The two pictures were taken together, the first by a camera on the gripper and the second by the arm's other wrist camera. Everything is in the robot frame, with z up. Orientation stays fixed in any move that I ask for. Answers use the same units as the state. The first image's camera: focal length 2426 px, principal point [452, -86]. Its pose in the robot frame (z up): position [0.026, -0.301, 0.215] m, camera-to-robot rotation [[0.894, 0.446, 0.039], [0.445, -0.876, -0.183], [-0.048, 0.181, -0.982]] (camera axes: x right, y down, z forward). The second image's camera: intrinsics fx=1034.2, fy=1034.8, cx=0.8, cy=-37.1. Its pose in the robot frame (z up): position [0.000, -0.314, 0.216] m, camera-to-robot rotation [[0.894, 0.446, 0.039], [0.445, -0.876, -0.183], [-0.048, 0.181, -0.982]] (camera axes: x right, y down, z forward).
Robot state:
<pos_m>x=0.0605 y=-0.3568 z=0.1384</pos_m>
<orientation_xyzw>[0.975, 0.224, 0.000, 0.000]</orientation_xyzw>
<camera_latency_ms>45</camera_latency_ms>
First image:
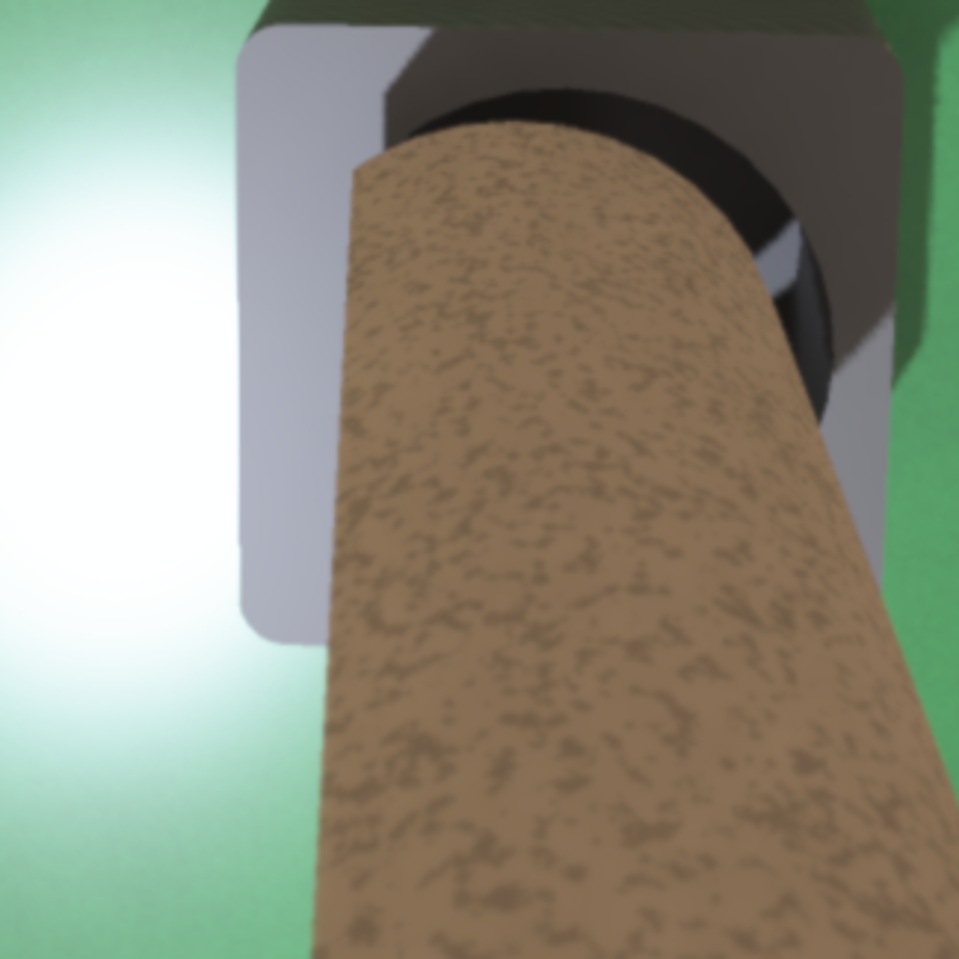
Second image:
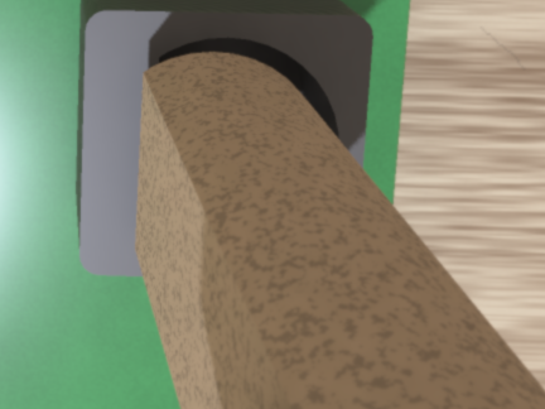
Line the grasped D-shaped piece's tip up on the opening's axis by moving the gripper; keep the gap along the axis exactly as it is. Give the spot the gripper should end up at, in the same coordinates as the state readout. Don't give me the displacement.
x=0.0637 y=-0.3550 z=0.1384
